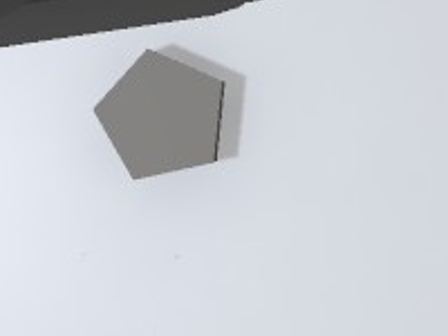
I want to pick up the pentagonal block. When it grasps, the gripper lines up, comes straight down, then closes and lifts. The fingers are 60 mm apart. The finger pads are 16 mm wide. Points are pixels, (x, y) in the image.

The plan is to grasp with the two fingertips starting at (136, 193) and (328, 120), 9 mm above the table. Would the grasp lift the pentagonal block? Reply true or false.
false
